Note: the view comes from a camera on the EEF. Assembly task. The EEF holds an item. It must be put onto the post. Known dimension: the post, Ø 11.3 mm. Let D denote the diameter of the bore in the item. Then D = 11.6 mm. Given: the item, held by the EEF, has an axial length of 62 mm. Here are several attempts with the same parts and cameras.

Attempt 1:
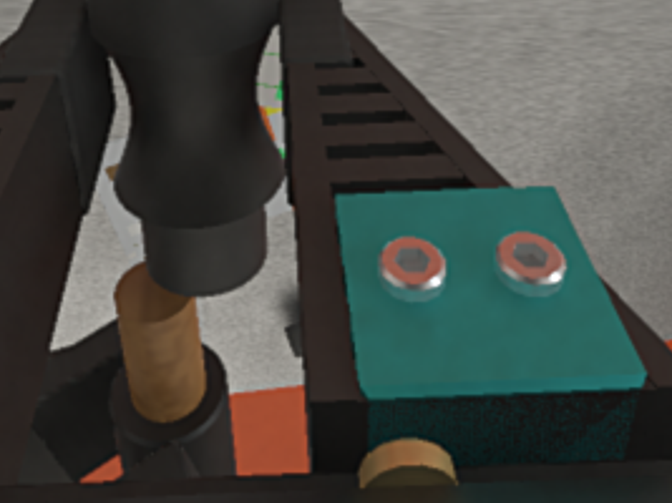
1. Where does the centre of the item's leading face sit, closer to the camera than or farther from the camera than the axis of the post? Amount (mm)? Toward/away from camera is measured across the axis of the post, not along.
Farther, 1.5 mm
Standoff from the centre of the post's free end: 3.4 mm

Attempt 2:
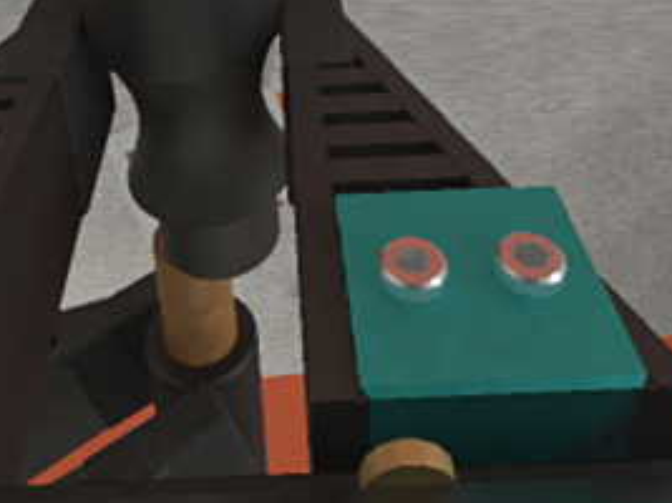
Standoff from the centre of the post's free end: 0.7 mm

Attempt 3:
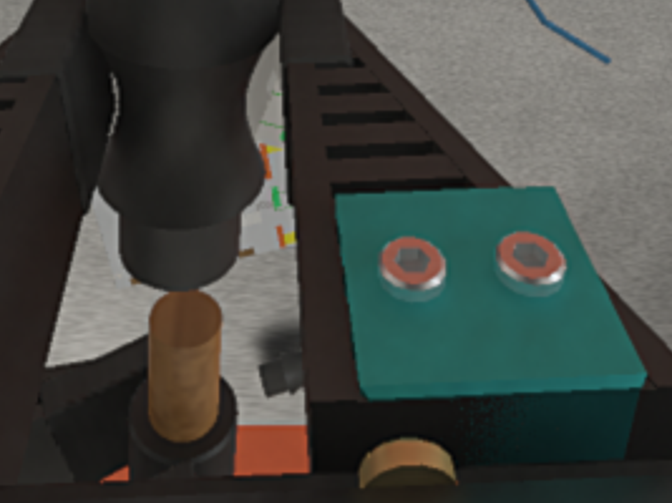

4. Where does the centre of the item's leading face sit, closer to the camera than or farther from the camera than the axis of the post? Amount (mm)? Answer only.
Closer, 1.5 mm
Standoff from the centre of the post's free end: 15.8 mm
